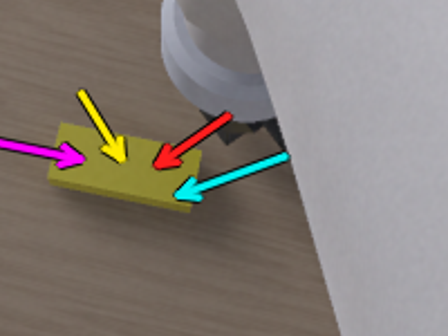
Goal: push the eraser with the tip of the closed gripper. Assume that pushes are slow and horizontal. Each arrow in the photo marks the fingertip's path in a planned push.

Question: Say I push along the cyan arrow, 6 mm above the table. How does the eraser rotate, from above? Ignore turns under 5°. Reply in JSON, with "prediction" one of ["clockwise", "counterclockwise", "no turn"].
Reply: {"prediction": "clockwise"}
